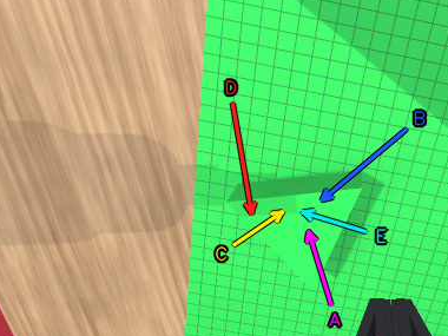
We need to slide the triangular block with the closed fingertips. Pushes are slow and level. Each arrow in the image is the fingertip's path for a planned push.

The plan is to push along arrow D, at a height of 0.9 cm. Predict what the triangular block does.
It slides, and turns counterclockwise by about 30° (seen from above).
